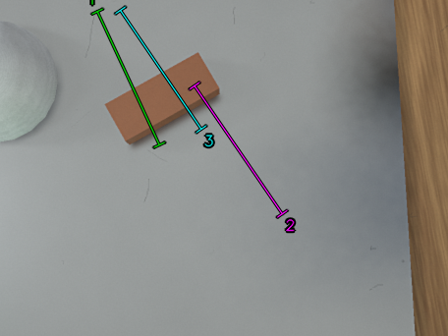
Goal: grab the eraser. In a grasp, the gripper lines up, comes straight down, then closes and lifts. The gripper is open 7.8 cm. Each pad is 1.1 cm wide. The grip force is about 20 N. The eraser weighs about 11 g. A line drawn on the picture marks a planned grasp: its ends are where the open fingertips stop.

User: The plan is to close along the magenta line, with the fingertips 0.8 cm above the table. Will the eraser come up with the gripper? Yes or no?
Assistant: No
